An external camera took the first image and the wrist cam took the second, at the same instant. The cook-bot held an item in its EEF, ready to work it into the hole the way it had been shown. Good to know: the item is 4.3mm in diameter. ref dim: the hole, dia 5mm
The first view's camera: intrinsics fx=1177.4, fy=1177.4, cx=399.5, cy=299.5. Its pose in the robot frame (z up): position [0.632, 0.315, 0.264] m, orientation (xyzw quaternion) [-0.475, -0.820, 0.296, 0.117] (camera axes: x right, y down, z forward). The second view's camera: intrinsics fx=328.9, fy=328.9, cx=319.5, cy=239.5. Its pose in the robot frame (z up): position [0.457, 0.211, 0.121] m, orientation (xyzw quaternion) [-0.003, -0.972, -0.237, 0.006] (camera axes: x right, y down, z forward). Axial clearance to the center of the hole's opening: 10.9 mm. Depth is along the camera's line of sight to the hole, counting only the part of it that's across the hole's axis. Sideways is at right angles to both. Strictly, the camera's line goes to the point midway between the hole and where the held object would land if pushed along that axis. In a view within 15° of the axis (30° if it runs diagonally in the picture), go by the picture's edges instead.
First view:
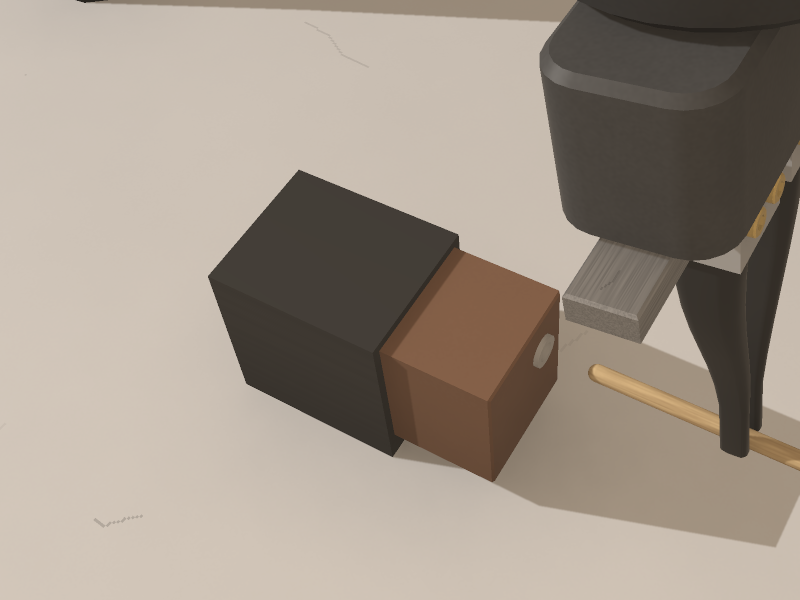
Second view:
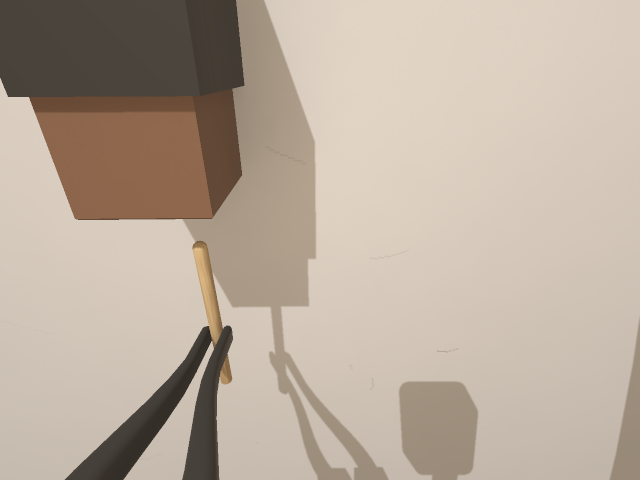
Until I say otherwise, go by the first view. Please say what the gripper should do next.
It's lined up and straight, so push it straight in.
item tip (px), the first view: (589, 369)
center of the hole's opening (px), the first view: (546, 352)
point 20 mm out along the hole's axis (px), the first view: (624, 386)
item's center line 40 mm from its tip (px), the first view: (756, 441)
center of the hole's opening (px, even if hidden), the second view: (191, 207)
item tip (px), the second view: (198, 241)
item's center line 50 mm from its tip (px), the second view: (223, 362)
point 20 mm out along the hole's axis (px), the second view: (203, 267)
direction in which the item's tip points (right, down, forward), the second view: [-0.01, -0.89, -0.46]
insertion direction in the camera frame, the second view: [0.00, -0.89, -0.46]
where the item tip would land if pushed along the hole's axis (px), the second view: (192, 207)
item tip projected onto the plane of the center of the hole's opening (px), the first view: (546, 351)
